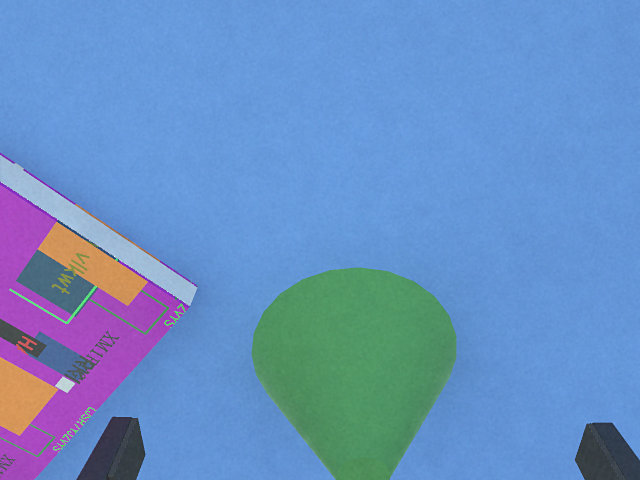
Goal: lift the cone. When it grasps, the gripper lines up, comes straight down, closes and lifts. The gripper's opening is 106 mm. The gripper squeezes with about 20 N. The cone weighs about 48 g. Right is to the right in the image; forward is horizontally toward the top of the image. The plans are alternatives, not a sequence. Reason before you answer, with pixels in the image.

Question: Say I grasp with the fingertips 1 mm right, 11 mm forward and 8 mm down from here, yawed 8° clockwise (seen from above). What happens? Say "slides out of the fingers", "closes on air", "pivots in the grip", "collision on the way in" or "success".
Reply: Open fingertips: (148, 353) and (570, 405)
Their height above the table: 26 mm
Way in: clear.
The fingers overlap it by 13 mm from their tips.
They meet a corner or a slope.
That's too steep for friction to hold.
Answer: slides out of the fingers

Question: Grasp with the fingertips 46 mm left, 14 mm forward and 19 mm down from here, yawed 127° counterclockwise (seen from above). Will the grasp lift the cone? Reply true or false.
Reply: Open fingertips: (22, 192) and (306, 455)
Their height above the table: 16 mm
Way in: clear.
The fingers overlap it by 3 mm from their tips.
They only catch its edge, so the first finger pushes it aside.
Answer: false

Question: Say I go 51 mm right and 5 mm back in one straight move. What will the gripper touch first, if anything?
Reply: Path of the gripper's tip: (360, 438) to (566, 455)
Height above the table: 35 mm to 35 mm
After 44 mm, a finger hits the cone at (320, 449).
Answer: The cone
